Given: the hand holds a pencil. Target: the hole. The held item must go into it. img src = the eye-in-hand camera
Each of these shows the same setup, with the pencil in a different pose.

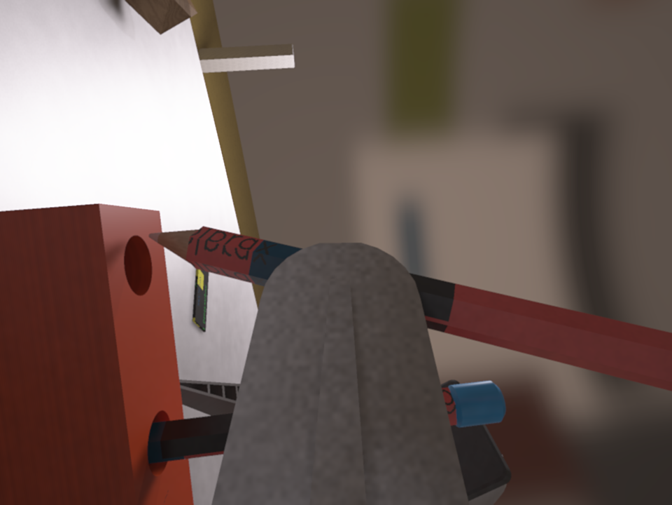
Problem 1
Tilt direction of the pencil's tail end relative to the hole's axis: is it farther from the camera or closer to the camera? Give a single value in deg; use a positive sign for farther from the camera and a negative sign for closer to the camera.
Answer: -18
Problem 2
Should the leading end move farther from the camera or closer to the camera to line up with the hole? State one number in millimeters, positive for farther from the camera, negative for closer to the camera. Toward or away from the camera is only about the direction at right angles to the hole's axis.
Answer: 0
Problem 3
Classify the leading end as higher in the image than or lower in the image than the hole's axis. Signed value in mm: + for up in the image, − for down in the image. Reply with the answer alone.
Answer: 6
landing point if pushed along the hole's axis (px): [136, 236]
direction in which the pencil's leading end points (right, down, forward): [-0.95, -0.21, 0.22]
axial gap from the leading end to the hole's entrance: 3 mm

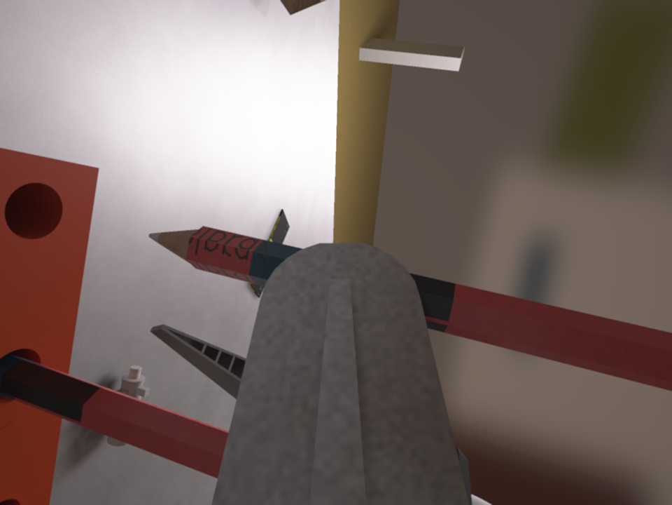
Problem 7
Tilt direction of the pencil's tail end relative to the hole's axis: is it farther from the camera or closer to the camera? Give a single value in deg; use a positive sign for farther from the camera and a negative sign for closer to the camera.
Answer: 0
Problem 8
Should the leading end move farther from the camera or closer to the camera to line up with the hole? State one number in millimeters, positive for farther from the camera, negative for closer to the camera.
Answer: -2
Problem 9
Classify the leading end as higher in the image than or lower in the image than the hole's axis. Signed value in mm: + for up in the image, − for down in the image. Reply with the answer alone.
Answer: 1
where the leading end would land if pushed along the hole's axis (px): [44, 209]
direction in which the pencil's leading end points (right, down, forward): [-0.95, -0.21, 0.22]
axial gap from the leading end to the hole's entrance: 26 mm
